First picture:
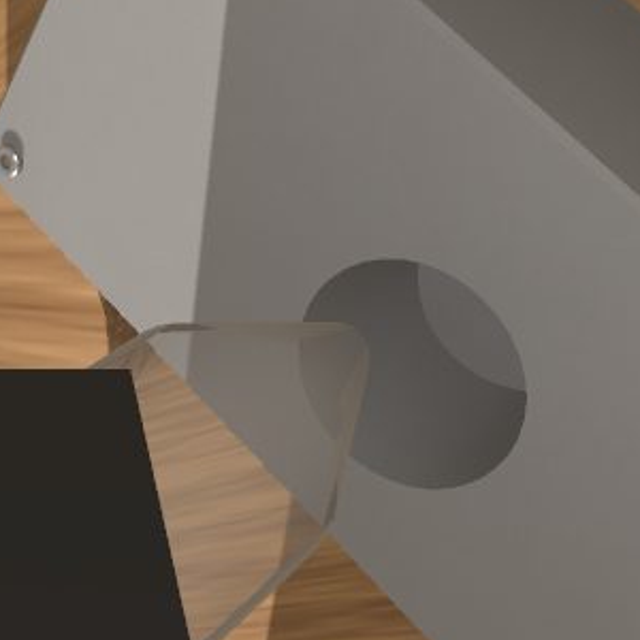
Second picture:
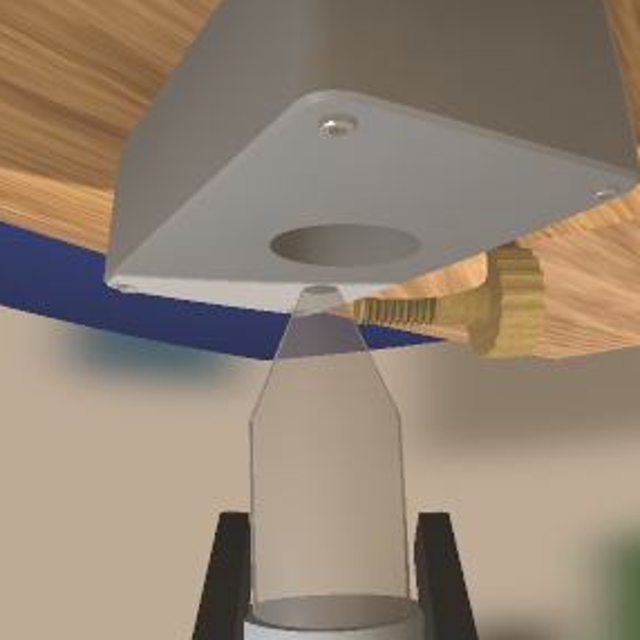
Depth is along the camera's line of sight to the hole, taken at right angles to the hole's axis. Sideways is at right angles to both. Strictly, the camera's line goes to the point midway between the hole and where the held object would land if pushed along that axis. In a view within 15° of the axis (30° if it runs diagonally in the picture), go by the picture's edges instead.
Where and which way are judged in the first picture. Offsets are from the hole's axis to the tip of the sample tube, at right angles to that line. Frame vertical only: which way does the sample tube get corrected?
Toward the bottom
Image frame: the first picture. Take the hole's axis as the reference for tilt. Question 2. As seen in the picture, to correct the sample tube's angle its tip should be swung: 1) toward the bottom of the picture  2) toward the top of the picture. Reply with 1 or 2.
1
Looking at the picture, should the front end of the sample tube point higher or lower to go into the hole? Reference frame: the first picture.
lower
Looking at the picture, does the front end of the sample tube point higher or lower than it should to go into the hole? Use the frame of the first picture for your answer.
higher
